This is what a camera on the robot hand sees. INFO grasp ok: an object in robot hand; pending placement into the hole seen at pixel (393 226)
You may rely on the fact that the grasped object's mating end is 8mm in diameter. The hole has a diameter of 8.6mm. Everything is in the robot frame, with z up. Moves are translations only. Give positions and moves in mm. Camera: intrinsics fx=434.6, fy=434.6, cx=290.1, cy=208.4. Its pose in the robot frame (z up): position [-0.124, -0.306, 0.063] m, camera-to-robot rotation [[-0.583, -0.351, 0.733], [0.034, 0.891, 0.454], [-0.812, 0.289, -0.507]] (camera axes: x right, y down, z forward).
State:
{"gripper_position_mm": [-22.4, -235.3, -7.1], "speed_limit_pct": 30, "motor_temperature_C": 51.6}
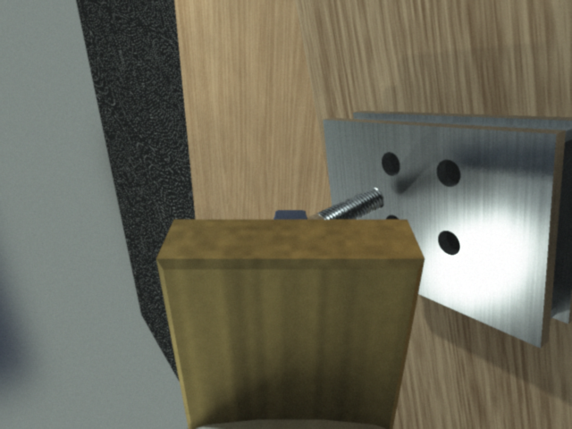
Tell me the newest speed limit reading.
30%
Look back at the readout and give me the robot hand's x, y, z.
[-22.4, -235.3, -7.1]
